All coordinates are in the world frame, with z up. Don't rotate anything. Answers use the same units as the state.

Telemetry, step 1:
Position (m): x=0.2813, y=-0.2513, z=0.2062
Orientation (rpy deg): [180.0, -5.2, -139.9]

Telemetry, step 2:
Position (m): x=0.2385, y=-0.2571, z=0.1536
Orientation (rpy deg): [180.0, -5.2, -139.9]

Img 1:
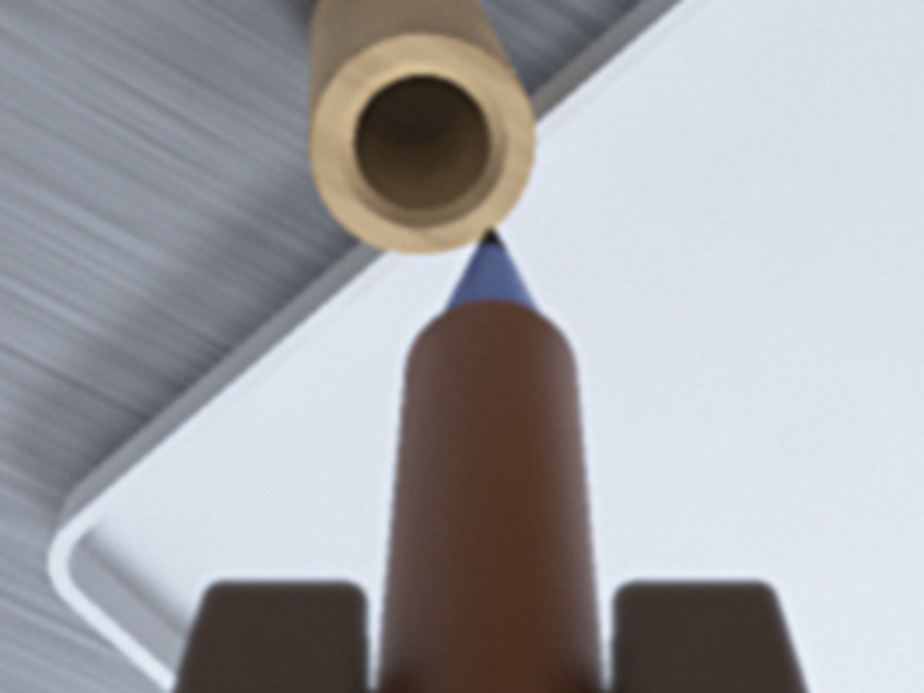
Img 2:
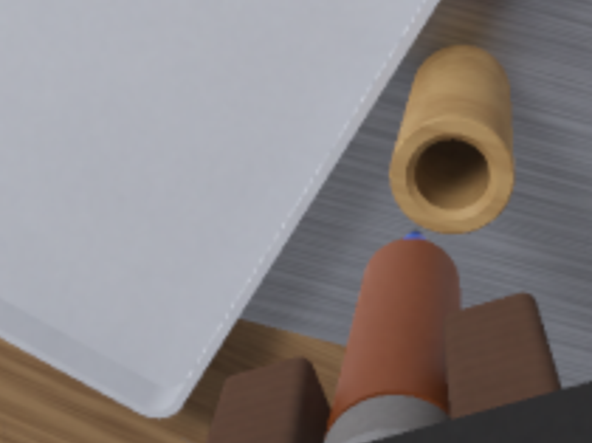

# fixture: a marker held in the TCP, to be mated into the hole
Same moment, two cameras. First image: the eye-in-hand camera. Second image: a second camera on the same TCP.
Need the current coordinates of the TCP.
x=0.2385, y=-0.2571, z=0.1536
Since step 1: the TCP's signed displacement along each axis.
x=-0.0428, y=-0.0058, z=-0.0526
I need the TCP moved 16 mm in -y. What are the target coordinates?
x=0.2385, y=-0.2731, z=0.1536
